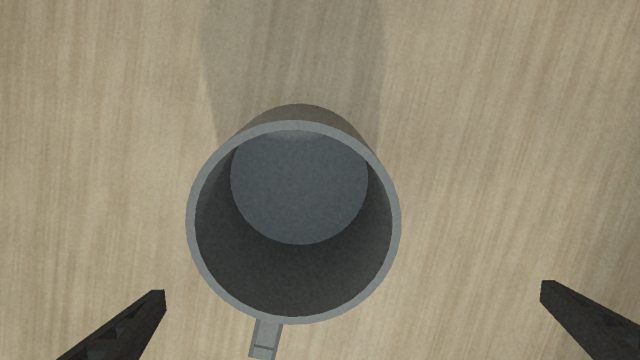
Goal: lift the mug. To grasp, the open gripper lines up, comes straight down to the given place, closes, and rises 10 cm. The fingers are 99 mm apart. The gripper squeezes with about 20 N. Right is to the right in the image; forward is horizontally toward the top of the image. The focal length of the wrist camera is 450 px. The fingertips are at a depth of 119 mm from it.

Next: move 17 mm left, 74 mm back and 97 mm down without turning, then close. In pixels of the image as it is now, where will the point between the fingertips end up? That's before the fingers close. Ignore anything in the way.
(301, 335)

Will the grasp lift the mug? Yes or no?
No
